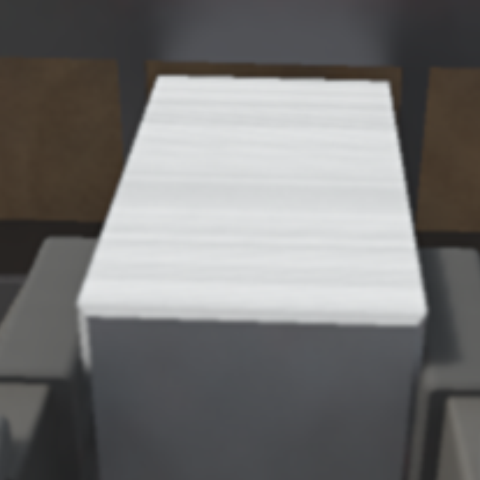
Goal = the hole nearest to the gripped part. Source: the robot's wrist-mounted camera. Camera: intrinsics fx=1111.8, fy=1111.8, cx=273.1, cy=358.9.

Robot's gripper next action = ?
It's lined up and straight, so push it straight in.

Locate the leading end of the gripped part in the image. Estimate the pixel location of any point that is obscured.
[271, 182]

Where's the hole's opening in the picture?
[271, 183]

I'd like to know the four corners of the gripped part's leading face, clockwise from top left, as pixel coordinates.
[165, 80], [381, 85], [367, 275], [172, 270]

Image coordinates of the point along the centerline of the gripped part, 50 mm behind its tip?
[258, 344]

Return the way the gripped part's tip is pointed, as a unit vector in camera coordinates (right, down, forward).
[0.03, -0.54, 0.84]

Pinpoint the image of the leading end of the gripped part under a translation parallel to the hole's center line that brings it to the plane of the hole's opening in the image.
[271, 182]
